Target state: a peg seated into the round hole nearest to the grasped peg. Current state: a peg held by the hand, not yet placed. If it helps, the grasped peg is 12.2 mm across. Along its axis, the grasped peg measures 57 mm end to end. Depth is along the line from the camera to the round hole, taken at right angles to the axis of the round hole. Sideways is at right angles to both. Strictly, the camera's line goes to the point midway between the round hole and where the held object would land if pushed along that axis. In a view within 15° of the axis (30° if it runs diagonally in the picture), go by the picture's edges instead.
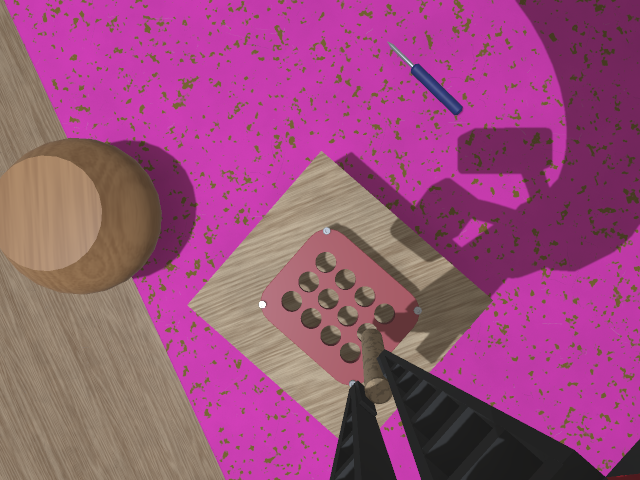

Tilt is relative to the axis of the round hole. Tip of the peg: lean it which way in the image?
Left

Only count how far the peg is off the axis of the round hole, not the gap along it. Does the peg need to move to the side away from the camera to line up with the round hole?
Yes

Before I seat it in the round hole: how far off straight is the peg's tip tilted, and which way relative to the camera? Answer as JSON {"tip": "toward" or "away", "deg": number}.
{"tip": "toward", "deg": 7}

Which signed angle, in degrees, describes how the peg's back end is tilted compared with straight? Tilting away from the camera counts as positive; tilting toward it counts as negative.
+7°

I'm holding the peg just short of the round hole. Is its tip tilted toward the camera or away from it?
Toward the camera.

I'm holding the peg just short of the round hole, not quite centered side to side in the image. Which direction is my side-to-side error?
Rightward.

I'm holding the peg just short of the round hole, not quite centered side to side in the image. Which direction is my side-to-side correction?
Leftward.

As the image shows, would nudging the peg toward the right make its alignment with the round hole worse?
Yes
